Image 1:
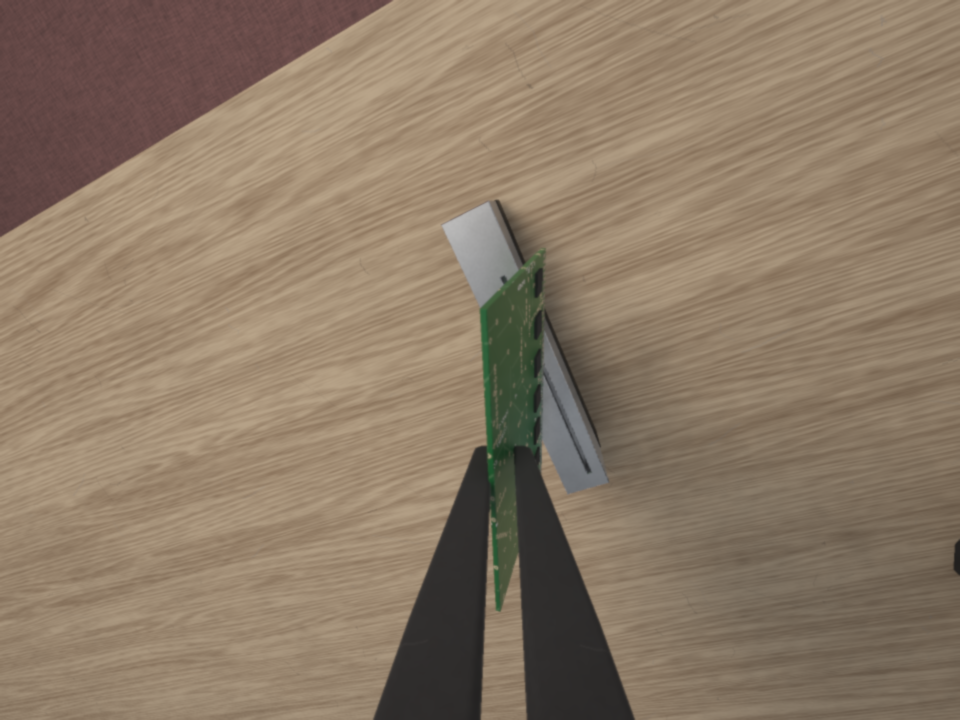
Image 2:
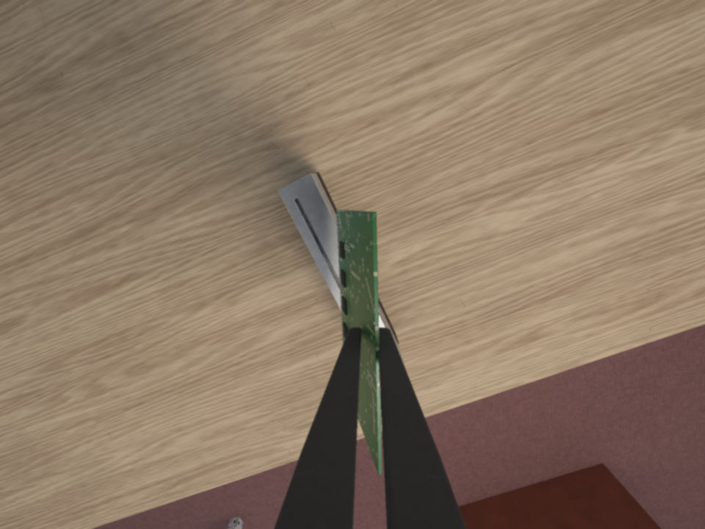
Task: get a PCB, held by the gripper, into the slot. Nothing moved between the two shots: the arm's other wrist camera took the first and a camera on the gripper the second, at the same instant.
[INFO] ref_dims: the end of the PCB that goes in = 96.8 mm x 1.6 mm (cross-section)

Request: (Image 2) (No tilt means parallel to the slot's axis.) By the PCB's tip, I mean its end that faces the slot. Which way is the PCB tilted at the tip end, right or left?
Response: Left
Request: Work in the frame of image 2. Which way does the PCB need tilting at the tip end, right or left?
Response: Right
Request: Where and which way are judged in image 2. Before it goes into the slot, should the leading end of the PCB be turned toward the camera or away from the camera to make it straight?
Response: toward
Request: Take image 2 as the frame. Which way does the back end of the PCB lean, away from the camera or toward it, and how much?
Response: Toward the camera, 7 degrees.
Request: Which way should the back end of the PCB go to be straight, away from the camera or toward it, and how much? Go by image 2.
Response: Away from the camera, 7 degrees.
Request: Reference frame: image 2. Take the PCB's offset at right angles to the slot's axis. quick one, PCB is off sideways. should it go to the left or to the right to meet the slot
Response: to the left
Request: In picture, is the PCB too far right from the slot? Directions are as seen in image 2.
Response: Yes
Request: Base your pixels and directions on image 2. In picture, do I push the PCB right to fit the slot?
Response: No
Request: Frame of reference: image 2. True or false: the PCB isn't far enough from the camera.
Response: False
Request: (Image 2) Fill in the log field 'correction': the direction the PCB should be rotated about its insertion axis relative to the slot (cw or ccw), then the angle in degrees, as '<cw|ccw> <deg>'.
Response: ccw 23
